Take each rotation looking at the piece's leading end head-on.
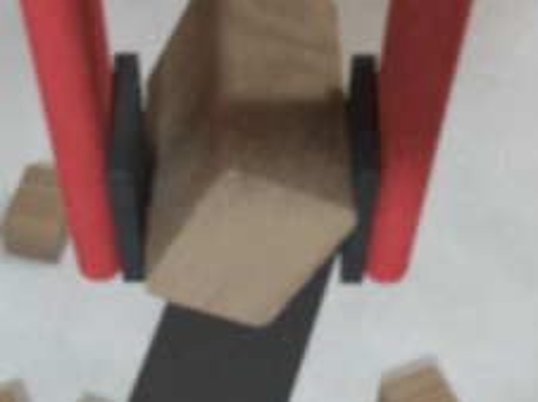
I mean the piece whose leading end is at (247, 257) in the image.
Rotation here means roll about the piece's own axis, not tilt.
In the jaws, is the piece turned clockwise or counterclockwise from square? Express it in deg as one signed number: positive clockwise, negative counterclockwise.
+28
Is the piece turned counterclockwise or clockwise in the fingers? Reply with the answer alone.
clockwise
